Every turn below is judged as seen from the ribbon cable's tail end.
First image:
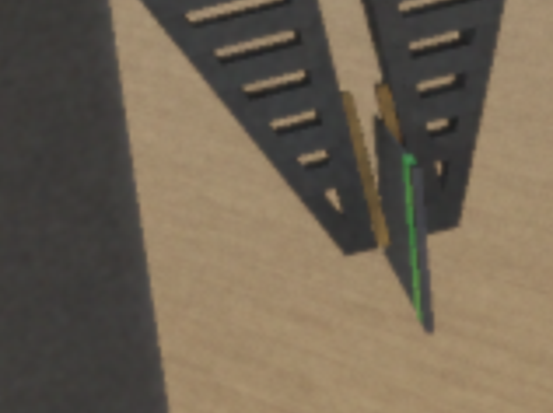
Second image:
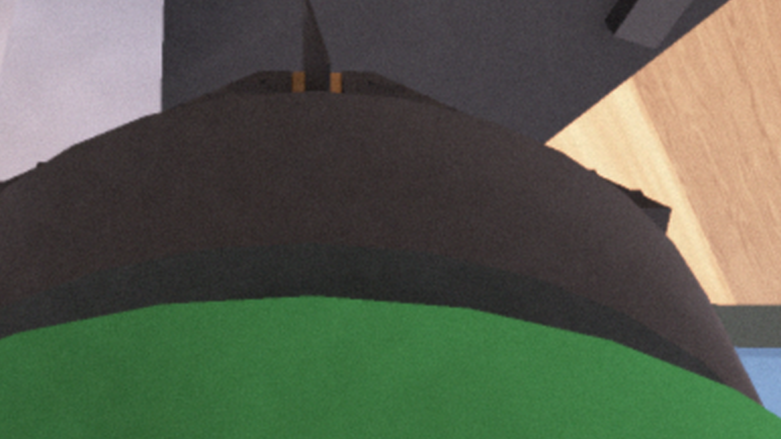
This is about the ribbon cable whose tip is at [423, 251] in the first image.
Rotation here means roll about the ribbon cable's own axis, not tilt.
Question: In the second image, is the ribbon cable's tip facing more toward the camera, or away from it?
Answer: away
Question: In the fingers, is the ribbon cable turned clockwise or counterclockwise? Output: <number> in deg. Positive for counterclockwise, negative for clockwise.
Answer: 9
